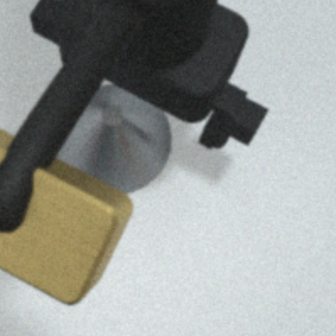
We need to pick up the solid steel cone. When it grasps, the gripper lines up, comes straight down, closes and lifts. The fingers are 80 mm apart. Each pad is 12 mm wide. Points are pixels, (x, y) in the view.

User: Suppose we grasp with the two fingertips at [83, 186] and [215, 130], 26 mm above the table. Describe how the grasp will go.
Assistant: The fingers miss it, and close on air.
